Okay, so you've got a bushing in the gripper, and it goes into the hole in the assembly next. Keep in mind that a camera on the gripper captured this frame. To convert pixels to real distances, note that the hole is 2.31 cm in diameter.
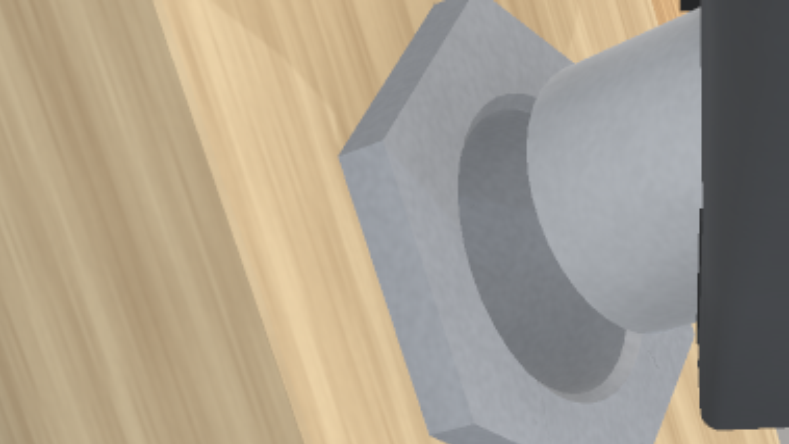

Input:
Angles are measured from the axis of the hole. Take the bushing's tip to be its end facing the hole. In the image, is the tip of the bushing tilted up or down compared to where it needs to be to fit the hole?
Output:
down
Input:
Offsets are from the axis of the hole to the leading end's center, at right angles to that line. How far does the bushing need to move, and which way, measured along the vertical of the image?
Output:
2.1 mm toward the bottom
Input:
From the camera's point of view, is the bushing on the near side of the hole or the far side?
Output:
The far side.
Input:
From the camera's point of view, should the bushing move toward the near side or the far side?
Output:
Toward the near side.
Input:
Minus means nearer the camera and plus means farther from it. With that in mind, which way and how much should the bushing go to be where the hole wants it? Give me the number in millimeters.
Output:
-1.0 mm
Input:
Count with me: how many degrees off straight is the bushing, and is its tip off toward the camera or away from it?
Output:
6 degrees, away from the camera.
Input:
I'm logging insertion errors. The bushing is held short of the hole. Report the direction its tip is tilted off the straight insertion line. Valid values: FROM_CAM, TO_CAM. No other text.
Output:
FROM_CAM
